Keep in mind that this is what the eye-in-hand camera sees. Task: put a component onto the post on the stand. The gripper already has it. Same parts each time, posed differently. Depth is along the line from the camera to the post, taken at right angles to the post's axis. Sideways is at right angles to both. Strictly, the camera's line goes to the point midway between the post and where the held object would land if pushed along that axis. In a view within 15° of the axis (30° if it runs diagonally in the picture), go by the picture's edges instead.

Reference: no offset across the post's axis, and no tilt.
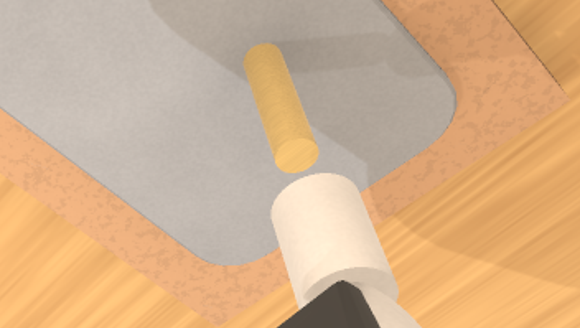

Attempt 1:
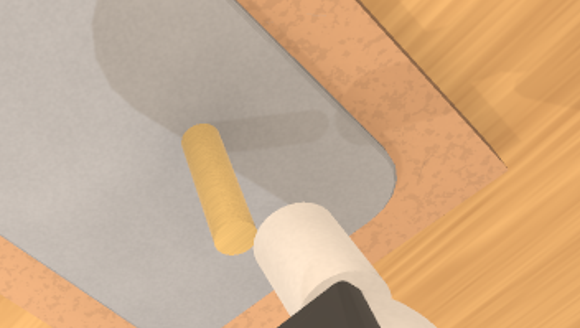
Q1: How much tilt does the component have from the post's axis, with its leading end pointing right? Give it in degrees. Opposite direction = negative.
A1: -7

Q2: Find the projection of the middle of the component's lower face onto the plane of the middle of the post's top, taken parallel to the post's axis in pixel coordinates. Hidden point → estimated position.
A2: (289, 227)

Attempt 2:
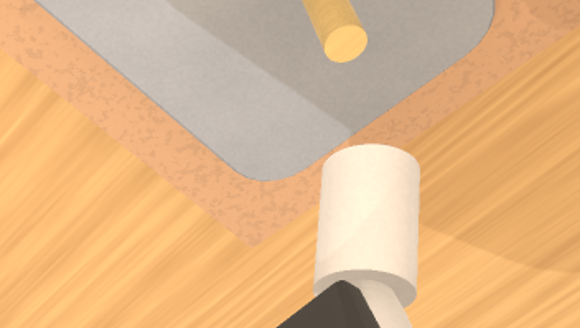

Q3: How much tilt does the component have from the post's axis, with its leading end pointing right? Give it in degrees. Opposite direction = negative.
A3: 21

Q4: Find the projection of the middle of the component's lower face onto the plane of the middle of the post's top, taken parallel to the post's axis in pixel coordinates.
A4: (320, 54)
